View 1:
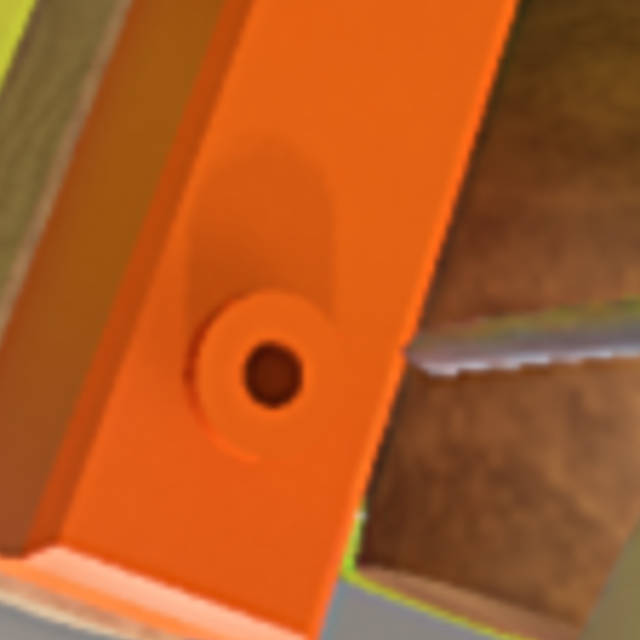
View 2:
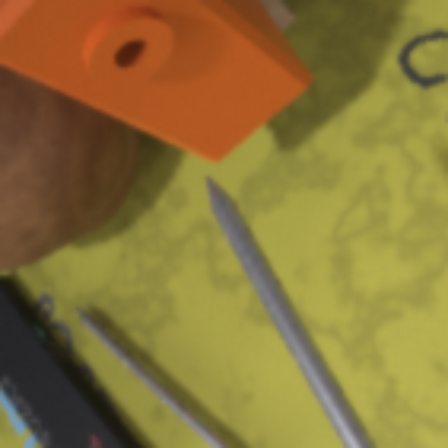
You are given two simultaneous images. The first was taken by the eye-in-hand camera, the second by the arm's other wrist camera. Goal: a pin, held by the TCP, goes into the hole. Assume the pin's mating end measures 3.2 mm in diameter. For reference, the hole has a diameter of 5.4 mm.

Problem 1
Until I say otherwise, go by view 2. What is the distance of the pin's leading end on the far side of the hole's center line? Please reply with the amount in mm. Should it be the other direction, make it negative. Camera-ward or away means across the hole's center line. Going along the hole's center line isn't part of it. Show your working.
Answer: View 2: tip at [207, 176], hole at [131, 54]
View 1: tip at [402, 352], hole at [273, 374]
Let g be the gap along the axis, d the offset away from view 2's camera, and s the offset to the right in view 2
s ≈ 1.0 mm
In view 2 it looks 18.4 mm out along the axis: 0.74 g + 0.67 d = 18.4
In view 1 it looks -0.8 mm across the axis (down is positive): -0.7 d - 0.71 s = -0.8
Solving: g = 24.7 mm, d = 0.1 mm
Answer: 0.1
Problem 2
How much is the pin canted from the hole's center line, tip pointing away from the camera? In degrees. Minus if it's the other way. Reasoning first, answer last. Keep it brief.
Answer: Tip at [207, 176]
30 mm back along its center line: [320, 377]
If it were straight, that would be at [321, 374]
The difference has a component of 1.7 px away from the camera
At about 2.14 px/mm, that's 1.7 / 2.14 = 0.8 mm
Its back end leans asin(0.8 / 30) = 2° that way, so its tip points toward the camera
Answer: -2
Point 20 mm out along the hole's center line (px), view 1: [380, 365]
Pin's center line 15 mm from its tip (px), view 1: [512, 339]
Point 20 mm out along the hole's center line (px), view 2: [184, 152]
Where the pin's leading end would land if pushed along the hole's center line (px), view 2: [138, 51]
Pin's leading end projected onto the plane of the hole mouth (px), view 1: [265, 364]
